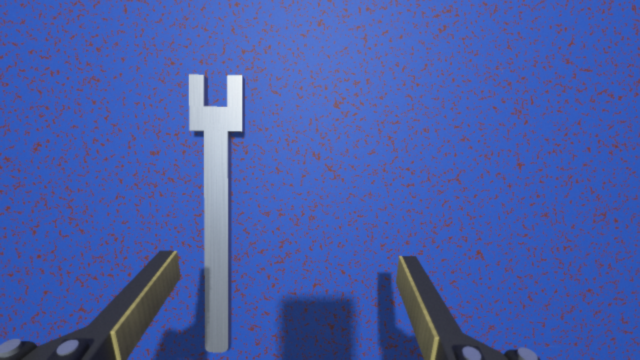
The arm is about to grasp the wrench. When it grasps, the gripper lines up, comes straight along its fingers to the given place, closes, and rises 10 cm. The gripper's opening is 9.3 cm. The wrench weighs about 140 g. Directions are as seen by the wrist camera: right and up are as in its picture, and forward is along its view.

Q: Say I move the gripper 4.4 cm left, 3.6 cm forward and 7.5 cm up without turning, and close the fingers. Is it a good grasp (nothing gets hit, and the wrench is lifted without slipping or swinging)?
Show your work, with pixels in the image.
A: Open fingertips: [127, 107] and [299, 112]
Their height above the table: 1.2 cm
Way in: clear.
Between the pads: nothing. They close 0.2 cm short of it.
Answer: No
